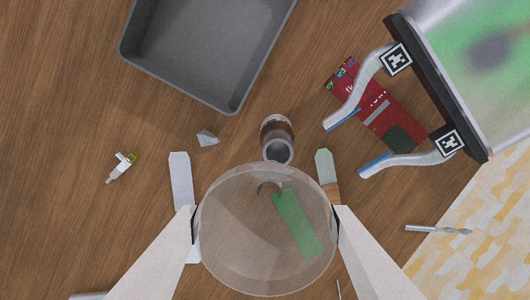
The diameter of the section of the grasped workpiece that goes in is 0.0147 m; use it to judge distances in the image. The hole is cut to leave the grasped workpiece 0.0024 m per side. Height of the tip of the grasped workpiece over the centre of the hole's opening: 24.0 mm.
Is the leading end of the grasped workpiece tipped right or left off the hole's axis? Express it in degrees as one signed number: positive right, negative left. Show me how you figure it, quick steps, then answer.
Leading end at (272, 167)
50 mm back along its center line: (268, 197)
If it were straight, that would be at (272, 197)
The difference has a component of 3.3 px left
At about 1.78 px/mm, that's 3.3 / 1.78 = 1.9 mm
Its back end leans asin(1.9 / 50) = 2° that way, so its leading end points right
=> 2
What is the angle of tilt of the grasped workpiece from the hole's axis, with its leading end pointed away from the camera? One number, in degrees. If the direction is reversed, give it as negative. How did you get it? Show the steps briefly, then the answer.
Leading end at (272, 167)
50 mm back along its center line: (268, 197)
If it were straight, that would be at (272, 197)
The difference has a component of 0.3 px toward the camera
At about 1.63 px/mm, that's 0.3 / 1.63 = 0.2 mm
Its back end leans asin(0.2 / 50) = 0° that way
=> 0
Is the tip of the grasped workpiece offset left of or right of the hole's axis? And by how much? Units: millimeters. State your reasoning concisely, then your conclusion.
Leading end at (272, 167), hole at (277, 153)
Gap along the axis ≈ 24.0 mm
Pushed straight in, it lands at (272, 157)
Its miss has a component of 6.0 px left
Scale that way ≈ 1.25 px/mm
Offset = 6.0 / 1.25 = 4.8 mm
=> Left, 4.8 mm
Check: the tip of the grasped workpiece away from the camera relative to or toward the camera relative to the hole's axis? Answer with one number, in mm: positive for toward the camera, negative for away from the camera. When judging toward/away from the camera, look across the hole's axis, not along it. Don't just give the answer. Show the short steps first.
Leading end at (272, 167), hole at (277, 153)
Gap along the axis ≈ 24.0 mm
Pushed straight in, it lands at (272, 157)
Its miss has a component of 3.9 px away from the camera
Scale that way ≈ 1.2 px/mm
Offset = 3.9 / 1.2 = 3.2 mm
=> -3.2
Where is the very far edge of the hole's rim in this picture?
(278, 165)
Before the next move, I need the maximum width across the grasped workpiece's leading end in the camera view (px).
16 px
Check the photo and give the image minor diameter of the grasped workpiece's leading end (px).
15 px
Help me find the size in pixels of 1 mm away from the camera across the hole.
1.2
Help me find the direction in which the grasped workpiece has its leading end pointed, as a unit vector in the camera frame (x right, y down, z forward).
[0.06, -0.28, 0.96]
